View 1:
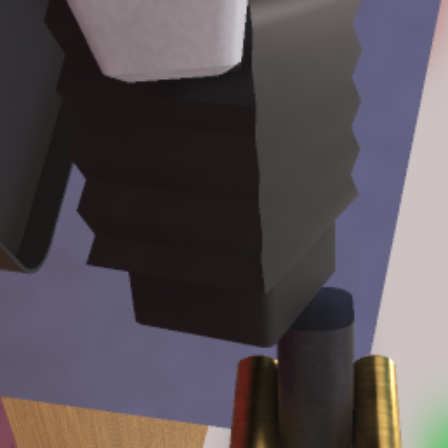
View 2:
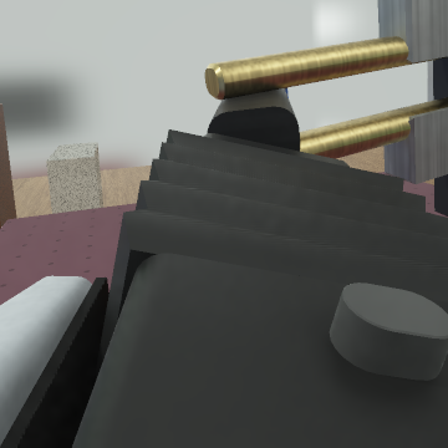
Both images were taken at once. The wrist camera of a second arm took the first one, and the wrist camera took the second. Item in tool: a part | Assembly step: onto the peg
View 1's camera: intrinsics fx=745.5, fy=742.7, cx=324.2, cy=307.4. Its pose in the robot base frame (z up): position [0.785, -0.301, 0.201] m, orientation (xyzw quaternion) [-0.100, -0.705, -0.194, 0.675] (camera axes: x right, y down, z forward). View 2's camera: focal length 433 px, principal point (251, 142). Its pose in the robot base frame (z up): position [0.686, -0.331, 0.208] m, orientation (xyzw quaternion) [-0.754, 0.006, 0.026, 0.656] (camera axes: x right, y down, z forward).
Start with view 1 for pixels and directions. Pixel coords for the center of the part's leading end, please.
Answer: (241, 294)
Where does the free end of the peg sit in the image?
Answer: (315, 307)
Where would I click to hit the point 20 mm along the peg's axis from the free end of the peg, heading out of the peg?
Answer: (314, 174)
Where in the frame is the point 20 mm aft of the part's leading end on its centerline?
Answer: (233, 162)
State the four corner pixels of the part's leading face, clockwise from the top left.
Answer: (131, 324), (217, 251), (337, 269), (272, 350)
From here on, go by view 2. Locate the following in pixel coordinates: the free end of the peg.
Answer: (253, 140)
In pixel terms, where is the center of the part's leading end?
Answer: (263, 202)
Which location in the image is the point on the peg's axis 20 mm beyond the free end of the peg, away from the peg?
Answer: (251, 179)
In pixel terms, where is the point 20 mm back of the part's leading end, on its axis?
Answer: (277, 260)
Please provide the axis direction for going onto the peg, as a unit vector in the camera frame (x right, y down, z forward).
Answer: [0.02, -0.26, 0.97]
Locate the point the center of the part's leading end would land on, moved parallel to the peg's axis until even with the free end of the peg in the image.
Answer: (263, 197)
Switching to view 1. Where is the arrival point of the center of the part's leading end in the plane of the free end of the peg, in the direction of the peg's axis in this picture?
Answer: (242, 309)
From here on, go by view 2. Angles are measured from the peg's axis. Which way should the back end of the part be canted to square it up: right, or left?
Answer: It should be canted left.
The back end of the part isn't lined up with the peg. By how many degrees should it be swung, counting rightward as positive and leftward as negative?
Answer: -4.6°
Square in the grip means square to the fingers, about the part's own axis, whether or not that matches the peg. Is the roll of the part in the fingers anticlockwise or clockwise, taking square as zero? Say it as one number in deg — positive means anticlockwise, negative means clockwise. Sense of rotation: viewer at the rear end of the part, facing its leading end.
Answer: -13.1
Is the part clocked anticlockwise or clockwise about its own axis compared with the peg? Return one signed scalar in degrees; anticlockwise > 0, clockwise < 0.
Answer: -19.9
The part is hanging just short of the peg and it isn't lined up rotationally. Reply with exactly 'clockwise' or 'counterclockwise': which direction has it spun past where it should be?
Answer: clockwise
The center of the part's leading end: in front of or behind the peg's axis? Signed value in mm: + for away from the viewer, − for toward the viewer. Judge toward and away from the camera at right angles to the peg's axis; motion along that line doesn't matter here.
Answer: +11
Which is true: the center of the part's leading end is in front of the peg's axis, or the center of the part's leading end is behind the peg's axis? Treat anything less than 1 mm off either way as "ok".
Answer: behind
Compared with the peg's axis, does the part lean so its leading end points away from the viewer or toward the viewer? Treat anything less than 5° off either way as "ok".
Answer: ok
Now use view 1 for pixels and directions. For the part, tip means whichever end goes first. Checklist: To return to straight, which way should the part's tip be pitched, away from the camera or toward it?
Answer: The tip should be pitched 4.6° toward the camera.
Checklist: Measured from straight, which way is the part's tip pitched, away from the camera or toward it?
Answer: The tip is pitched 4.6° away from the camera.
